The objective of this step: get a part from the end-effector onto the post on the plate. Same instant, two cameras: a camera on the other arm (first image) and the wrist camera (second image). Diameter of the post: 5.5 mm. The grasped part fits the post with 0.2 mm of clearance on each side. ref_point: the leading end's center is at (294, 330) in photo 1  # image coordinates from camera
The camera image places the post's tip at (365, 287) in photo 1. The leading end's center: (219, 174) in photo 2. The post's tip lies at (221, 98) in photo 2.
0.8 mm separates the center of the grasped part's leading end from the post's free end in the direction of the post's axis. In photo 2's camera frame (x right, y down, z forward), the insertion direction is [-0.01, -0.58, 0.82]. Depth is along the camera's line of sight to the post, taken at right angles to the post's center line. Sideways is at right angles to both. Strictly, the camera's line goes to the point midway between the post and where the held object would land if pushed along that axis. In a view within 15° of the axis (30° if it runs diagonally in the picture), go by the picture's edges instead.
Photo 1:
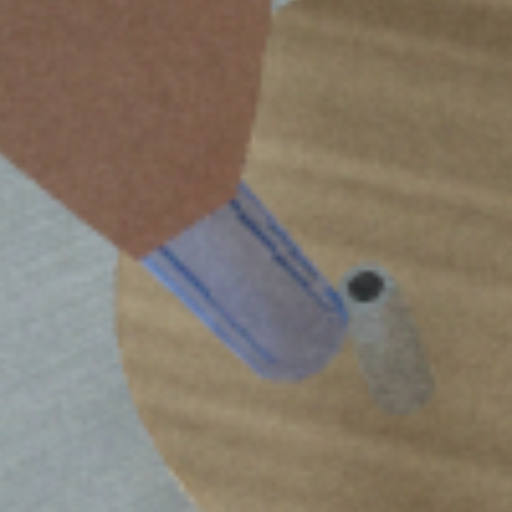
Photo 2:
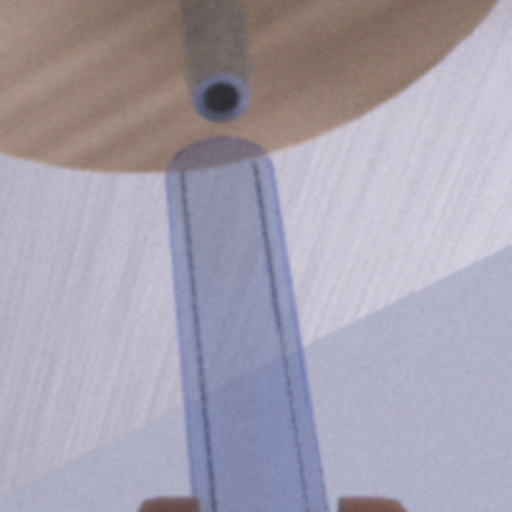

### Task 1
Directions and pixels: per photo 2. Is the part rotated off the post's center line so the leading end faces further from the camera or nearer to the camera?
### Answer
nearer

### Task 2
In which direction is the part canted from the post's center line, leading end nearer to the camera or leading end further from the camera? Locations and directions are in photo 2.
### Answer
nearer

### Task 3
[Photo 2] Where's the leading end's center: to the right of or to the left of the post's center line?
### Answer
left

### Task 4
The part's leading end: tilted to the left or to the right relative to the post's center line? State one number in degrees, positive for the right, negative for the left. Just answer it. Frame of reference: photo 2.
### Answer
-1

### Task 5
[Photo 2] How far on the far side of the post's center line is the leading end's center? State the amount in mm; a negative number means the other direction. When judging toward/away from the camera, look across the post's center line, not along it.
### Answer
6.3

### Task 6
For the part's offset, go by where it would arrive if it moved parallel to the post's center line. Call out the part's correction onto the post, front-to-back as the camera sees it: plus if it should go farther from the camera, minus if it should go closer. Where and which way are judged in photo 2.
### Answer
-6.3 mm
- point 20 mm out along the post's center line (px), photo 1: (311, 140)
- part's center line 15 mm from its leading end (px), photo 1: (222, 253)
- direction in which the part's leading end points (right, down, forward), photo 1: [0.11, 0.43, 0.90]
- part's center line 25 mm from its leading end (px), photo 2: (252, 442)
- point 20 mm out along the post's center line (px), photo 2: (238, 261)
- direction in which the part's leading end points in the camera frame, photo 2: [-0.05, -0.71, 0.71]
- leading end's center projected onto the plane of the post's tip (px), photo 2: (218, 168)
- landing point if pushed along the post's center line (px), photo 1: (296, 335)

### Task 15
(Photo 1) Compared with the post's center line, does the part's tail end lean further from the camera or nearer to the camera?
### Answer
nearer

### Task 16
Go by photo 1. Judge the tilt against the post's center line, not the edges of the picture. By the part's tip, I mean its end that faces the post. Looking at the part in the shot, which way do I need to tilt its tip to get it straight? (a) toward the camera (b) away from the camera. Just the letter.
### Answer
a

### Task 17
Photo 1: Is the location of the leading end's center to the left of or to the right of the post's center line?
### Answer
left

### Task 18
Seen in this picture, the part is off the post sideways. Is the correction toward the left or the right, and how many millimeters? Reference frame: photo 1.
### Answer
Toward the right, 6.0 mm
